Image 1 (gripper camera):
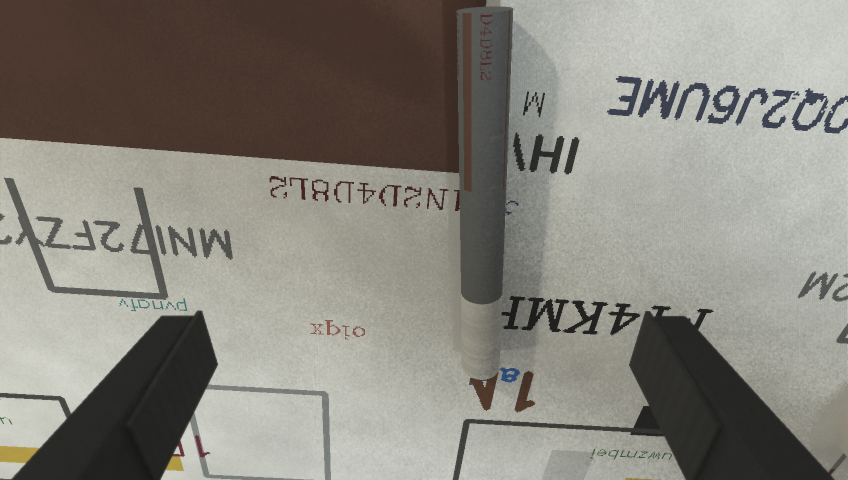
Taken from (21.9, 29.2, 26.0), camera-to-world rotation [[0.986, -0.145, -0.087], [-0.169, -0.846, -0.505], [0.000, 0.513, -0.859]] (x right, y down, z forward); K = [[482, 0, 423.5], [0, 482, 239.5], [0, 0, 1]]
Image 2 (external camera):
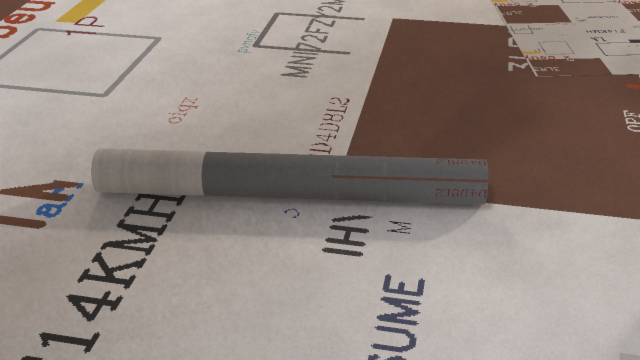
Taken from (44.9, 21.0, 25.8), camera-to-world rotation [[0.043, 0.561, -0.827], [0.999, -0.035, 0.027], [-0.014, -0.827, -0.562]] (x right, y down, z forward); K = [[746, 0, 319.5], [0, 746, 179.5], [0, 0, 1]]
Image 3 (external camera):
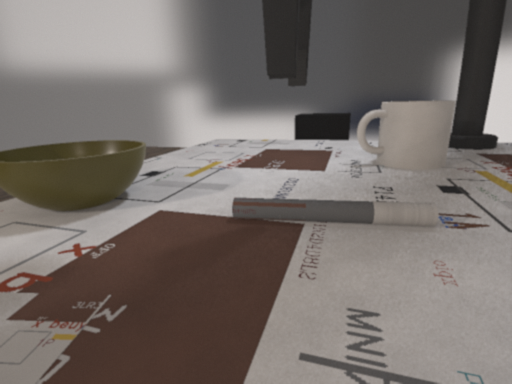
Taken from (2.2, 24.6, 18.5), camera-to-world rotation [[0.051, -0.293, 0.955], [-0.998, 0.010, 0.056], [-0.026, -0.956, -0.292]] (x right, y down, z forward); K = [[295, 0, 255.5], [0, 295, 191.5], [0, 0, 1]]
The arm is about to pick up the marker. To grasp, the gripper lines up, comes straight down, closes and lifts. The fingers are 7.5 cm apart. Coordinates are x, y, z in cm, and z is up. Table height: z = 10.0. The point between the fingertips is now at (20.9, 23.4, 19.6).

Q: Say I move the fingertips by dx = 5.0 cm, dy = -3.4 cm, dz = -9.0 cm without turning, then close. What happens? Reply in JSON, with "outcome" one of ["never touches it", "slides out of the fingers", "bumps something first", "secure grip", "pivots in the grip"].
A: {"outcome": "bumps something first"}
